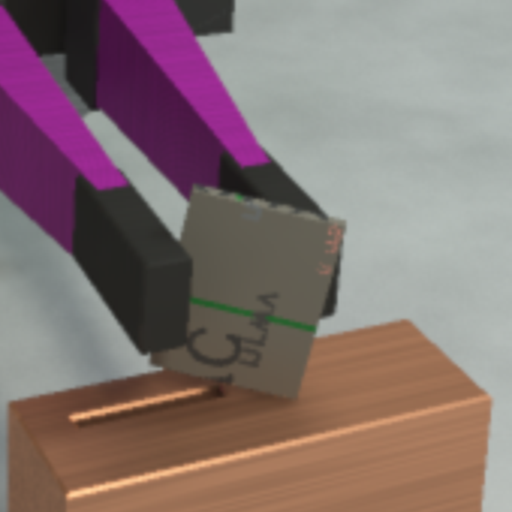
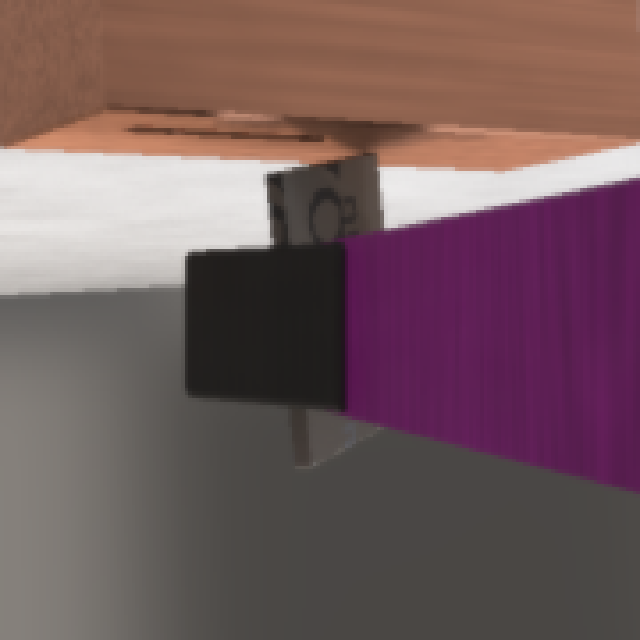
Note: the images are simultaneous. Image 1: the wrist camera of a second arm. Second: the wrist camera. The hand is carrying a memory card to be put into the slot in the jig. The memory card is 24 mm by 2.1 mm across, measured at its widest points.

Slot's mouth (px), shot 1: [150, 405]
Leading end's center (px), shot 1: [222, 379]
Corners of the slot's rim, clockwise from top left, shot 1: [73, 417], [219, 385], [226, 394], [79, 426]
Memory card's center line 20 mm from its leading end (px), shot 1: [251, 271]
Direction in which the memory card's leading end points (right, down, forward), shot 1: [-0.23, 0.91, 0.35]
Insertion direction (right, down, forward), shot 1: [-0.05, 0.95, 0.32]
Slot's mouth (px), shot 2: [235, 134]
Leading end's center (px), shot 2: [324, 162]
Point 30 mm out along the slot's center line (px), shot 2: [246, 414]
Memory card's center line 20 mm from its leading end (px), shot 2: [341, 338]
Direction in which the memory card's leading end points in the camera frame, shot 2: [-0.10, -0.98, -0.15]
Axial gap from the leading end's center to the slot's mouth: 2.4 mm
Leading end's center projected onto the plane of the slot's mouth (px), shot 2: [323, 140]
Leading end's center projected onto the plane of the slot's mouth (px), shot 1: [222, 392]
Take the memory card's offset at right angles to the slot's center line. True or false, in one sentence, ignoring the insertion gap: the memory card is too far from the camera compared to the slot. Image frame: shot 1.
True, it is too far from the camera.
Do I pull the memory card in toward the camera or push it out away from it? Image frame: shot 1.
Pull it in toward the camera, 4.3 mm.
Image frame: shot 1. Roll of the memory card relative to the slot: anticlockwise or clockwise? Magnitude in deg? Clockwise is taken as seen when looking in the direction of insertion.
29° clockwise
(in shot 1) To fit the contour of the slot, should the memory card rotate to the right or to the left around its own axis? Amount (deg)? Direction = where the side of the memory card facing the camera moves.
29° right
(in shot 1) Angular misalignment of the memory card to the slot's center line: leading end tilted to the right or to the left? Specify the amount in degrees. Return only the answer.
11° left
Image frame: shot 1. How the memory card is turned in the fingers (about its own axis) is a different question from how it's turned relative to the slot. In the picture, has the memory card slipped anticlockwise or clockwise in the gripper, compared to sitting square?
clockwise
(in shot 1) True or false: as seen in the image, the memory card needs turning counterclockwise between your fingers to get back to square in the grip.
True
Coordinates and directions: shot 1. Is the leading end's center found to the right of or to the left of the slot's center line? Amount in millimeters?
11.1 mm right
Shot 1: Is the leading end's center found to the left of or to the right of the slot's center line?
Right
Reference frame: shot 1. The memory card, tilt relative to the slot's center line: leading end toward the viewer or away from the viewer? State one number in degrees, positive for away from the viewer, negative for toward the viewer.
3
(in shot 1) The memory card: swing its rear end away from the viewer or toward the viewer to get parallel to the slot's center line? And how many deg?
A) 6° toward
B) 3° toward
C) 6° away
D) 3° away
D
